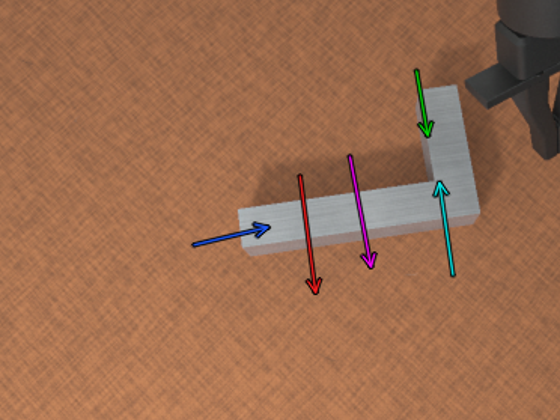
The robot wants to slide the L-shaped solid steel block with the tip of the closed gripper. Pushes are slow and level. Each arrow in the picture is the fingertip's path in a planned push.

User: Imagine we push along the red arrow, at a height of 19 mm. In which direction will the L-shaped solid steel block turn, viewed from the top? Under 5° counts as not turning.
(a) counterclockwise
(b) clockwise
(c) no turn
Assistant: a
